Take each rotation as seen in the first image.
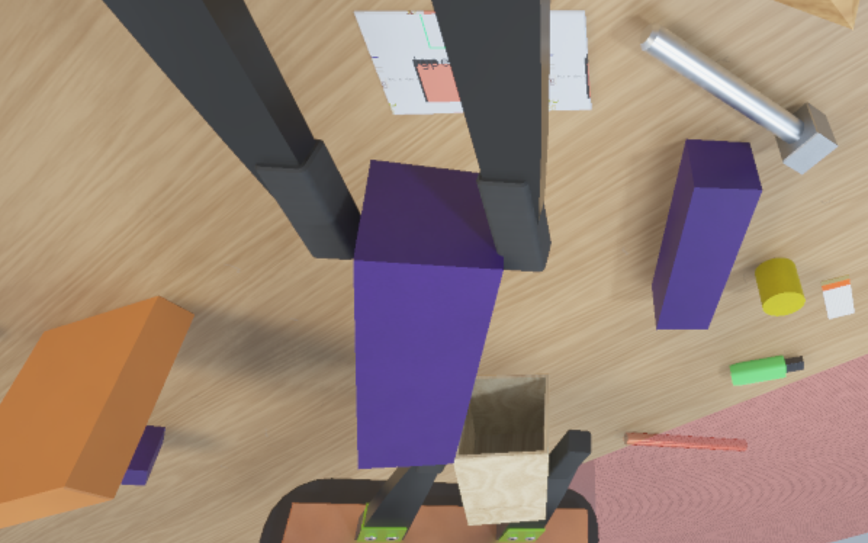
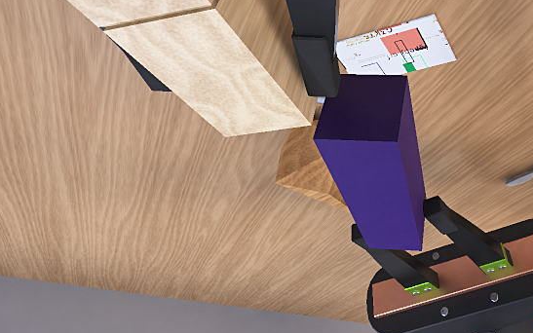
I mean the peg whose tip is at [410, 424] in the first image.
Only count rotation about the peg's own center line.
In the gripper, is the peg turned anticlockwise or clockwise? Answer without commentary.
Anticlockwise
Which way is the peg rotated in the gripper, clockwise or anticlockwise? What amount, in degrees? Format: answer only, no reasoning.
Anticlockwise, 14°
